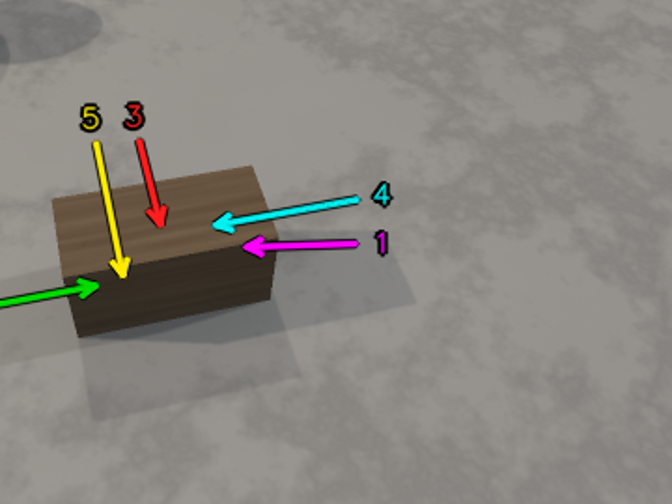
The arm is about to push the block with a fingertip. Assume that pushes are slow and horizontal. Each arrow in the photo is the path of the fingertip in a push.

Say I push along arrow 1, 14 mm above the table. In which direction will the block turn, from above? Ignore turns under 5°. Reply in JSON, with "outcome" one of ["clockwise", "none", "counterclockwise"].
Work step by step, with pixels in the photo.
The push goes from (355, 243) to (246, 247).
In the photo, it goes mostly left.
The center of mass is at (165, 251).
The push's line passes through the center of mass.
Pushing left, through the center of mass, slides it with almost no turn.
Answer: {"outcome": "none"}
